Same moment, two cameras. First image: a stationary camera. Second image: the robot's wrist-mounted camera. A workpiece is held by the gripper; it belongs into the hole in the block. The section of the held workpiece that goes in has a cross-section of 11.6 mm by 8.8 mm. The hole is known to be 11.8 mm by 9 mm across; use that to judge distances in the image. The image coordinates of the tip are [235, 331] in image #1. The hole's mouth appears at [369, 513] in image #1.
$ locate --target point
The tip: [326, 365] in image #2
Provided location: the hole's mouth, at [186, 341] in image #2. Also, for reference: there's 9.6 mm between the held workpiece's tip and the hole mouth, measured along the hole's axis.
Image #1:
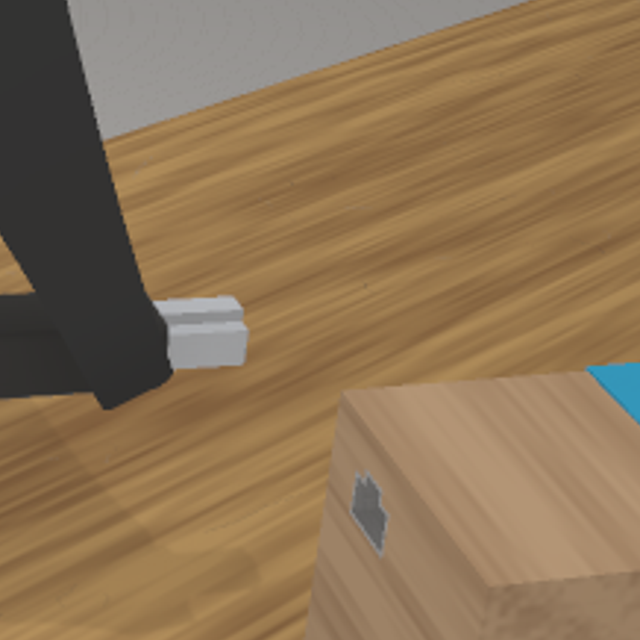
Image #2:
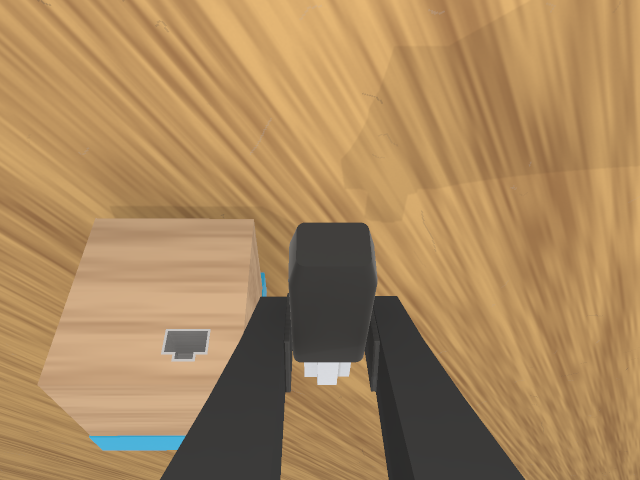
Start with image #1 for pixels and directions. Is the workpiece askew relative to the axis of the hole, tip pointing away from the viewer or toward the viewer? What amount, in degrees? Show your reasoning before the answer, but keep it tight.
If it were straight, the workpiece would be seen about 70° from end-on
It's seen about 70° from end-on
Its rear end leans 70 - 70 = 0°
Answer: 0 degrees
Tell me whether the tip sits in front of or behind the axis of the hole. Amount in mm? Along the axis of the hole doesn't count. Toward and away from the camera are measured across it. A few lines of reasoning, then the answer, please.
Image #1: tip at [235, 331], hole at [369, 513]
Image #2: tip at [326, 365], hole at [186, 341]
Let g be the gap along the axis, d the offset away from image #1's camera, and s the offset downward in image #1
s ≈ -31.6 mm
In image #1 it looks 19.1 mm out along the axis: 0.92 g + 0.39 d + 0.02 s = 19.1
In image #2 it looks 30.7 mm across the axis (right is positive): 1.0 d - 0.09 s = 30.7
Solving: g = 9.6 mm, d = 27.9 mm
Answer: 27.9 mm behind
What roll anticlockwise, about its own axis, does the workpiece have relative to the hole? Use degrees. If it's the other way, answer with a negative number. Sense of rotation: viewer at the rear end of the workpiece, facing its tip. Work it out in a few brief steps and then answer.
Across its tip, its midline runs from [232, 354] to [238, 308]
Matched to the hole, that would run from [232, 354] to [238, 308]
So it's rolled about 0°
Answer: 0
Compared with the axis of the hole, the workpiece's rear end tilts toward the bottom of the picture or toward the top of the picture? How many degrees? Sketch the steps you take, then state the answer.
Tip at [235, 331]
30 mm back along its center line: [67, 342]
If it were straight, that would be at [67, 343]
The difference has a component of 1.4 px toward the top of the picture
At about 5.98 px/mm, that's 1.4 / 5.98 = 0.2 mm
Its rear end leans asin(0.2 / 30) = 0° that way
Answer: 0 degrees
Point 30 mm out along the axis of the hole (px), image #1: [189, 531]
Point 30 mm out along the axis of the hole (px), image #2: [163, 284]
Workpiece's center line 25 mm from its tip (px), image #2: [329, 319]
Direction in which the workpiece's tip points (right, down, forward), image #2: [-0.01, 0.61, 0.79]
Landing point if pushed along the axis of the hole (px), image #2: [325, 379]
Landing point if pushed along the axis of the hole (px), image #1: [288, 327]
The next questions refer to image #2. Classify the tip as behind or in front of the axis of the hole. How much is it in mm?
21.0 mm in front
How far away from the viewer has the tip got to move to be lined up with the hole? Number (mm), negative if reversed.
21.0
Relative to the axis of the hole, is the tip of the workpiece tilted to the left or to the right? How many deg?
1 degree right
